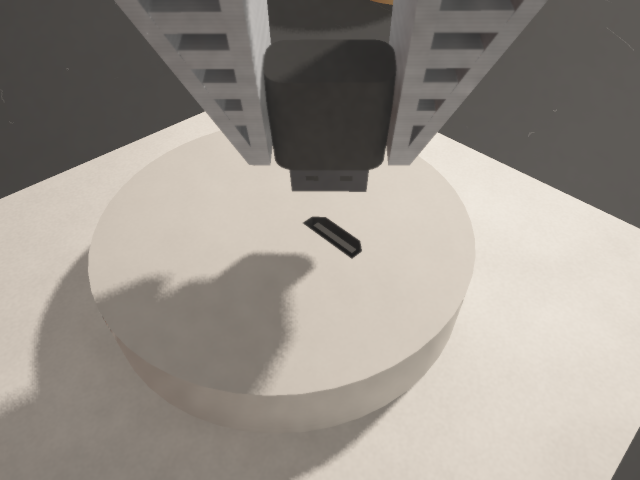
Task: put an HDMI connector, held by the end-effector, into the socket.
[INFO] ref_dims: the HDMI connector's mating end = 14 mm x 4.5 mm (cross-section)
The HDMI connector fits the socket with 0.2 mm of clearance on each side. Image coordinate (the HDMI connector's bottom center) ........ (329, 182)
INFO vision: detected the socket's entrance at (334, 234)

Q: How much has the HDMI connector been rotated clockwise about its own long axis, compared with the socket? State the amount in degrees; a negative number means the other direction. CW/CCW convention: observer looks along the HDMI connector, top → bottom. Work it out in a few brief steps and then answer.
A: Across its bottom, its midline runs from (292, 182) to (365, 182)
Matched to the socket, that would run from (303, 162) to (355, 204)
So it's rolled about 45° anticlockwise
Answer: -45

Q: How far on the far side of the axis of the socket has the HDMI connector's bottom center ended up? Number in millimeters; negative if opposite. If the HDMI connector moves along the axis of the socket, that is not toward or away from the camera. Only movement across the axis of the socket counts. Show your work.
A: Bottom at (329, 182), socket at (334, 234)
Gap along the axis ≈ 12.1 mm
Pushed straight in, it lands at (328, 228)
Its miss has a component of 5.5 px further from the camera
Scale that way ≈ 3.36 px/mm
Offset = 5.5 / 3.36 = 1.6 mm
Answer: 1.6

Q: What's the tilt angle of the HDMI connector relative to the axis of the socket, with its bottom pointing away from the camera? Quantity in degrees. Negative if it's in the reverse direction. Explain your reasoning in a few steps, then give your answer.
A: If it were straight, the HDMI connector would be seen about 52° from end-on
It's seen about 37° from end-on
Its top leans 52 - 37 = 15° nearer to the camera, so its bottom points further from the camera
Answer: 15

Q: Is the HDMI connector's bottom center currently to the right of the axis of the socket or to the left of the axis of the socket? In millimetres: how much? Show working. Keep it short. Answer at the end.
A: Bottom at (329, 182), socket at (334, 234)
Gap along the axis ≈ 12.1 mm
Pushed straight in, it lands at (328, 228)
Its miss has a component of 6.4 px to the left
Scale that way ≈ 4.81 px/mm
Offset = 6.4 / 4.81 = 1.3 mm
Answer: 1.3 mm left

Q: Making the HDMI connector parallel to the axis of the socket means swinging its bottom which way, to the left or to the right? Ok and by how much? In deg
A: 0°

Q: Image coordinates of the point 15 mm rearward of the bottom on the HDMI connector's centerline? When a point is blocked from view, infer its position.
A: (329, 126)

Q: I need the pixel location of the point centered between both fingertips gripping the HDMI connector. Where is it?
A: (329, 135)

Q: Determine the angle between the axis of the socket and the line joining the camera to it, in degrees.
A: 45

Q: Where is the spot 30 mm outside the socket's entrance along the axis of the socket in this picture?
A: (338, 101)

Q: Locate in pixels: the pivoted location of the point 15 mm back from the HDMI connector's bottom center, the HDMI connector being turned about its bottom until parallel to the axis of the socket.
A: (330, 112)
